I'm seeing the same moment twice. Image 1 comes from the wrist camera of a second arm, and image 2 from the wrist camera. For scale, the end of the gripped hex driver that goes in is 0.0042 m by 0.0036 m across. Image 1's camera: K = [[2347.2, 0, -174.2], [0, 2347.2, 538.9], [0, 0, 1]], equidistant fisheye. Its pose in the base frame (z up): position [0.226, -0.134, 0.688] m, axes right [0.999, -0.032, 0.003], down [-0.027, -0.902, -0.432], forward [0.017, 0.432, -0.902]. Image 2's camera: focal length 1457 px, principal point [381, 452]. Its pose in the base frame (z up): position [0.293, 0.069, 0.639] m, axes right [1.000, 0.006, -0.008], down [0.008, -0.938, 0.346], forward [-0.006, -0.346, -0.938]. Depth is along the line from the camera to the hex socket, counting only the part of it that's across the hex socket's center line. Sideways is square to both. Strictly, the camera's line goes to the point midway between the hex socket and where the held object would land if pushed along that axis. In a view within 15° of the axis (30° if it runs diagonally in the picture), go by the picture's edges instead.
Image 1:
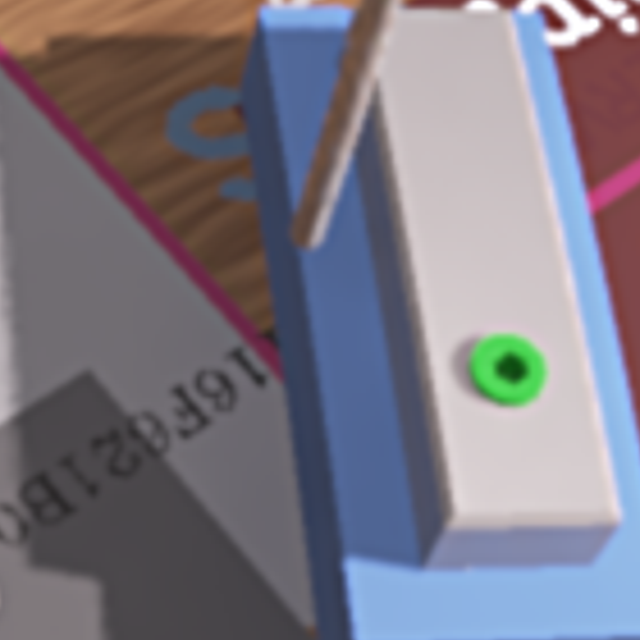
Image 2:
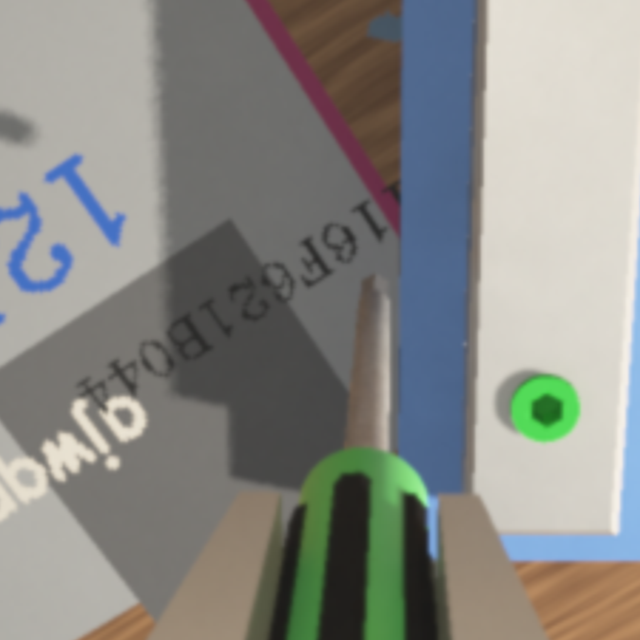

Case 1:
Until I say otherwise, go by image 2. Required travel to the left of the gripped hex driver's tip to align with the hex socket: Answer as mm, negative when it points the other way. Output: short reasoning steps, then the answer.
Leading end at [375, 287], hex socket at [545, 410]
Gap along the axis ≈ 1.7 mm
Pushed straight in, it lands at [375, 284]
Its miss has a component of 149.4 px to the left
Scale that way ≈ 7.22 px/mm
Offset = 149.4 / 7.22 = 20.7 mm
Answer: -20.7

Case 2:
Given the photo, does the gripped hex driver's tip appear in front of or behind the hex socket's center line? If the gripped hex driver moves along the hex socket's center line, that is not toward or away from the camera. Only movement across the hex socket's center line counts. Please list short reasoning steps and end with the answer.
Image 2: leading end at [375, 287], hex socket at [545, 410]
Image 1: leading end at [305, 237], hex socket at [510, 366]
Let g be the gap along the axis, d the offset away from image 2's camera, and s the offset to the right in image 2
s ≈ -20.7 mm
In image 2 it looks -22.7 mm out along the axis: 0.33 g + 0.93 d + 0.14 s = -22.7
In image 1 it looks 2.5 mm out along the axis: 0.56 g - 0.61 d + 0.56 s = 2.5
Solving: g = 1.4 mm, d = -21.8 mm
Answer: In front
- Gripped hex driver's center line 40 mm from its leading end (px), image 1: [367, 41]
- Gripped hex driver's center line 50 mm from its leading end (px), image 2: [368, 402]
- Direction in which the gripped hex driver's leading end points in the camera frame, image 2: [0.01, -0.35, 0.94]
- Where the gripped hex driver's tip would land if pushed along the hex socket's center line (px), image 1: [302, 244]

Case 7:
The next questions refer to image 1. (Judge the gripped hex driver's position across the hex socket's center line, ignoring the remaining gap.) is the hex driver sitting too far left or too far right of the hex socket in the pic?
too far left
